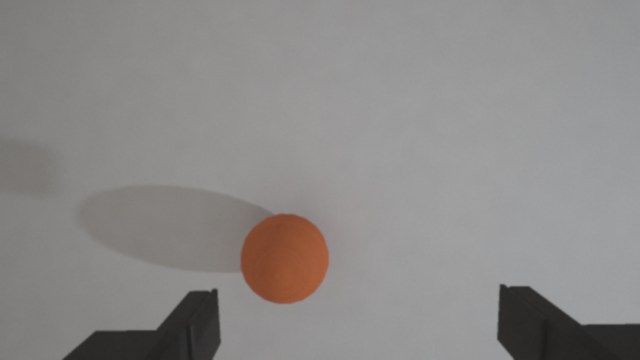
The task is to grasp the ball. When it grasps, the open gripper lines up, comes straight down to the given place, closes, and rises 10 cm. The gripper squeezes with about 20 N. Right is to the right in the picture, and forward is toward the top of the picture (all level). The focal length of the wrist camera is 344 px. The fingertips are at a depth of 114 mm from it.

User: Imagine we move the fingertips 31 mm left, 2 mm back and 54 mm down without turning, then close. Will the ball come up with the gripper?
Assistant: Yes.
